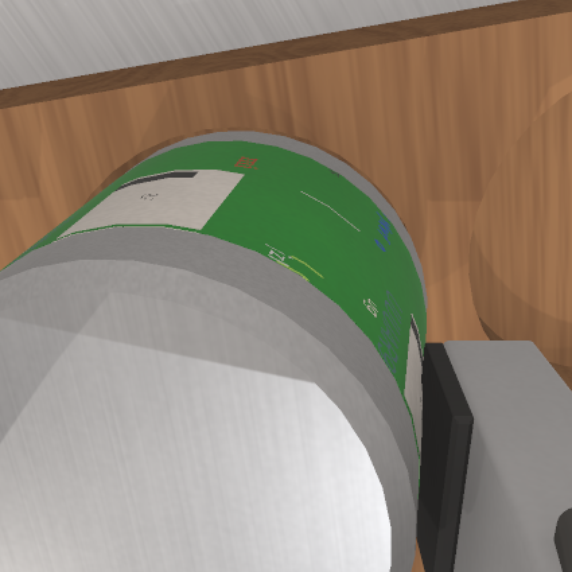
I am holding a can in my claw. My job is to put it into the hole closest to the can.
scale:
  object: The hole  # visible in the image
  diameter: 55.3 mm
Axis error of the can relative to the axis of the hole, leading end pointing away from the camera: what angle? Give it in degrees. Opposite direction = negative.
+1
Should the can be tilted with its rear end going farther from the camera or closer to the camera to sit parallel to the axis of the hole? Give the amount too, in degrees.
farther, 1°
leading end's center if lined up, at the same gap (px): [238, 331]
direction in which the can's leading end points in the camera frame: [0.19, -0.42, 0.89]
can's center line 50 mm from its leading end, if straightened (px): [248, 528]
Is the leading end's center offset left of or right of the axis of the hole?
right
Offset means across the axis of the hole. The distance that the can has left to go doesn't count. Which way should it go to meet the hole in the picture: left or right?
Left
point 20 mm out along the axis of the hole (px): [236, 373]
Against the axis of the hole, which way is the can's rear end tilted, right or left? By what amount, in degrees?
left, 11°
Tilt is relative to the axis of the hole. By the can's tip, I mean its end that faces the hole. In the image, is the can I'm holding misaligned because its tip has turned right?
Yes
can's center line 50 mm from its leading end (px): [144, 509]
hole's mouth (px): [239, 309]
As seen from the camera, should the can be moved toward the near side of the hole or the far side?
far
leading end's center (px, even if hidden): [250, 303]
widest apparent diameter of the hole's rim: 365 px
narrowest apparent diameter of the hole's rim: 331 px
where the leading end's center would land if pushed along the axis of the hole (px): [250, 282]
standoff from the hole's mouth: 7 mm
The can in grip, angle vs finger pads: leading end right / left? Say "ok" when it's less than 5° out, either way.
right
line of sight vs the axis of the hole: 25°
